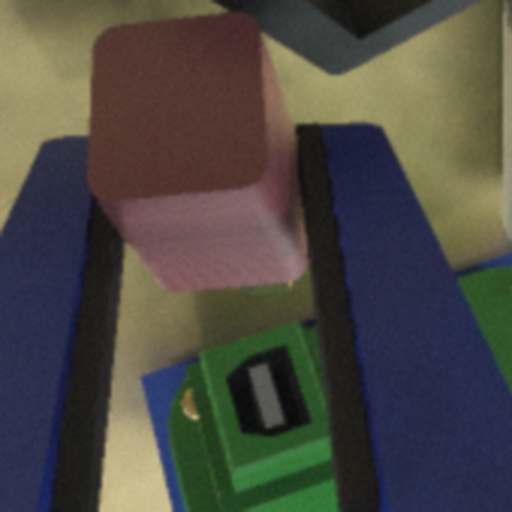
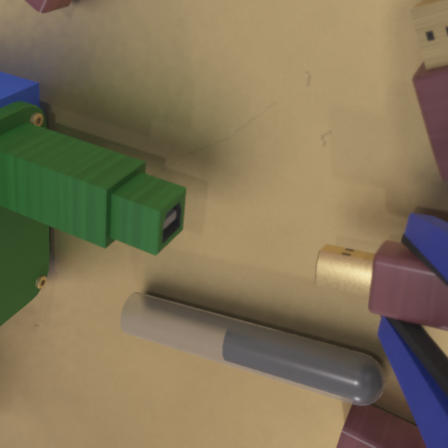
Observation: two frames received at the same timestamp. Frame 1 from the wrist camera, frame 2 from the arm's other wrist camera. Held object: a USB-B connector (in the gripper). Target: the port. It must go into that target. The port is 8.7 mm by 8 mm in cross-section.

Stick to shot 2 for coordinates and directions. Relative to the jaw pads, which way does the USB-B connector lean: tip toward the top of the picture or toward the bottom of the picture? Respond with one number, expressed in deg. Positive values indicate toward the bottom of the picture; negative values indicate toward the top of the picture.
8

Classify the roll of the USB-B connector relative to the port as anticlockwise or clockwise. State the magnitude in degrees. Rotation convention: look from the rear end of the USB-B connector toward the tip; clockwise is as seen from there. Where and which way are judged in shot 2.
15 degrees clockwise

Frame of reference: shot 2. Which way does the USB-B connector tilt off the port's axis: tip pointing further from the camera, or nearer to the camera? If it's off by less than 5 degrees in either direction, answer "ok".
ok

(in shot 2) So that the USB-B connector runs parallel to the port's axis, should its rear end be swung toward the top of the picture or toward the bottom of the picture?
Down

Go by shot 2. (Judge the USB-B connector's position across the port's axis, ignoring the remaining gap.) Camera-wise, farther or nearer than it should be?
Farther

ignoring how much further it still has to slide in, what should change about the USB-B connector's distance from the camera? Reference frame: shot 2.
make it closer
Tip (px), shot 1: [251, 250]
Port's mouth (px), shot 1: [266, 393]
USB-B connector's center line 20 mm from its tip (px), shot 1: [211, 171]
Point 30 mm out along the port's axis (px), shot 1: [265, 320]
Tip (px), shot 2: [320, 262]
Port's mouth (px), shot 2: [172, 221]
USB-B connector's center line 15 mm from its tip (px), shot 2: [390, 277]
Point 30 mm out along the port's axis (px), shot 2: [292, 265]
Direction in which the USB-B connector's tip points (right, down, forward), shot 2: [-0.89, -0.12, 0.44]
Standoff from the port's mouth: 34.7 mm
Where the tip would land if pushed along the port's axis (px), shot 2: [182, 213]
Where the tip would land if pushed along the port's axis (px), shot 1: [255, 346]

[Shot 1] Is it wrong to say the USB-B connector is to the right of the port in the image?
Yes

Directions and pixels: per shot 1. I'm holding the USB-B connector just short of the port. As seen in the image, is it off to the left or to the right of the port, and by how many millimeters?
To the left, 1.1 mm
